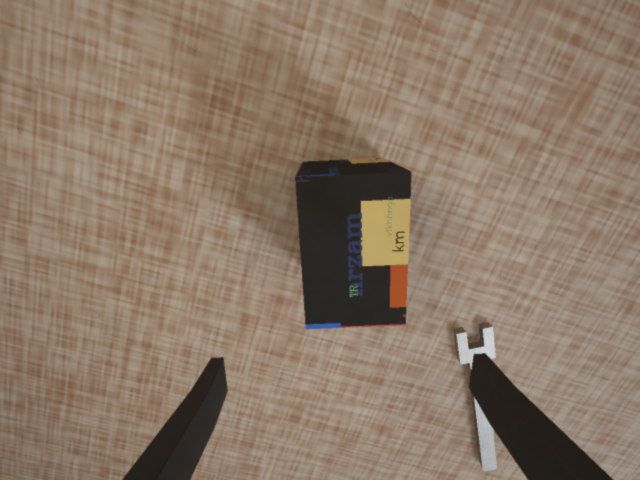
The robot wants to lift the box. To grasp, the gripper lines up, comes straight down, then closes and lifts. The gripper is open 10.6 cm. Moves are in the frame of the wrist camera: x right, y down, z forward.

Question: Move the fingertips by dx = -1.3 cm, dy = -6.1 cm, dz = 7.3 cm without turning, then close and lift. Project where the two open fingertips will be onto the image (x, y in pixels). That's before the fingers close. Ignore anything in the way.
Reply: [238, 235] and [401, 232]

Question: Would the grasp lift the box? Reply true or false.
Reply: true

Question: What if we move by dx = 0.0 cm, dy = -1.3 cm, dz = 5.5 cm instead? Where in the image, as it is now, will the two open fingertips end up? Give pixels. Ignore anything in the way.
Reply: [251, 316] and [429, 313]

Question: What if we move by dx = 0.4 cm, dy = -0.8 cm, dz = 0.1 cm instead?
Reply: [234, 356] and [478, 352]
